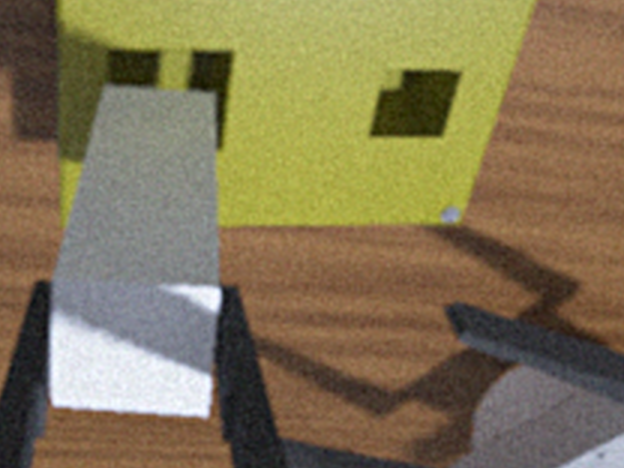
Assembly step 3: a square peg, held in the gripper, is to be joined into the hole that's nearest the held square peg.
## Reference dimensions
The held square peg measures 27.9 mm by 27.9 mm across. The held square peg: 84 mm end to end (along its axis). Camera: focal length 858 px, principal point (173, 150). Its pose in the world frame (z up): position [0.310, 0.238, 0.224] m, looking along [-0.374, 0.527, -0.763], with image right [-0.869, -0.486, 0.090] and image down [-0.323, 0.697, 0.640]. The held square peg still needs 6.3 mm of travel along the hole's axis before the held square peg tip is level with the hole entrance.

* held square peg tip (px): (156, 138)
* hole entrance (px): (168, 103)
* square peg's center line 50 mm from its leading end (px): (144, 243)
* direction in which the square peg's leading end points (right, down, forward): [0.03, -0.45, 0.89]
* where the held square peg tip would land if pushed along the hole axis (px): (154, 125)
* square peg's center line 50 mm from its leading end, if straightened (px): (175, 272)
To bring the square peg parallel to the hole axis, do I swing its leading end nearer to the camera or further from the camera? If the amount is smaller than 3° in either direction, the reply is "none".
nearer
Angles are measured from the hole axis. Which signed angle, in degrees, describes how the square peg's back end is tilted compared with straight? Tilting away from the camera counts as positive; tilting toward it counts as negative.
-10°
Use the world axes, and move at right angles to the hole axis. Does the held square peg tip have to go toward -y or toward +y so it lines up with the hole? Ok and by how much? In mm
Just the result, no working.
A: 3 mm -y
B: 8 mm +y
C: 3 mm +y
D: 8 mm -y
D
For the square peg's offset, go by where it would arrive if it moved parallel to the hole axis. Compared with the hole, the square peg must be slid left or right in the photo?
Right
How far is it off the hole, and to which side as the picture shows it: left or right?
4 mm to the left
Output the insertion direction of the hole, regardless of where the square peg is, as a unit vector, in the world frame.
[-0.03, 0.06, -1.00]
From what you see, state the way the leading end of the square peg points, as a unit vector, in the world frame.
[-0.22, 0.14, -0.97]
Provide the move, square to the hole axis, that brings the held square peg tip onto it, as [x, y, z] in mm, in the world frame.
[0.0, -7.6, -0.5]
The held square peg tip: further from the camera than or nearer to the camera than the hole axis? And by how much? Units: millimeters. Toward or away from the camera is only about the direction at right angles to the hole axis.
further, 6 mm
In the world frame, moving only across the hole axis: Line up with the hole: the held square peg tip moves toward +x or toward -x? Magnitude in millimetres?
0 mm
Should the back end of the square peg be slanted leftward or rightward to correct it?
It should be slanted rightward.
